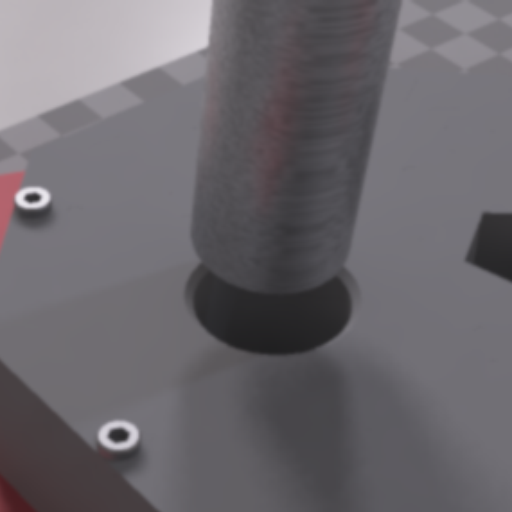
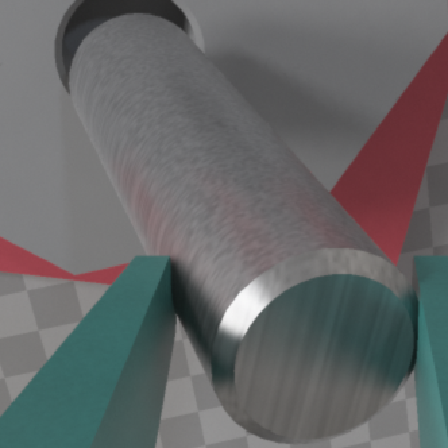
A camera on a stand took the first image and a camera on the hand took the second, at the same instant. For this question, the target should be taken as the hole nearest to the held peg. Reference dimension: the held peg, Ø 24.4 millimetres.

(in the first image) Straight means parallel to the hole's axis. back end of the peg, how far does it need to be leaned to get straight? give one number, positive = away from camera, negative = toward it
+6.2°
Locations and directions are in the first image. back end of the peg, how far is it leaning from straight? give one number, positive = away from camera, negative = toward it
-6.2°
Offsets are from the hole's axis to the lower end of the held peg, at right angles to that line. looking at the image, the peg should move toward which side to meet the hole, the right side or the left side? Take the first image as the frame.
the right side
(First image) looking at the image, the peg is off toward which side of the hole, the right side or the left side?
the left side
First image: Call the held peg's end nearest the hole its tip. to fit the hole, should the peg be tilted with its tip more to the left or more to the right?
right
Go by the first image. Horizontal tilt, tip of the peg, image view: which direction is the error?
Left
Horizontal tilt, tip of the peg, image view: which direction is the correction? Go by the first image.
Right
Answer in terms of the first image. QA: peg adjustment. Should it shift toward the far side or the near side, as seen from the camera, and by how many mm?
Far side, 0.8 mm
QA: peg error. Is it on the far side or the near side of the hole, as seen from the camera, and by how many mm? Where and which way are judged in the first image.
Near side, 0.8 mm
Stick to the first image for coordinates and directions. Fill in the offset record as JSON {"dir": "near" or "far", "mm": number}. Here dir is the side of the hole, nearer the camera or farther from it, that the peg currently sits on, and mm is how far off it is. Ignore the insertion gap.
{"dir": "near", "mm": 0.8}
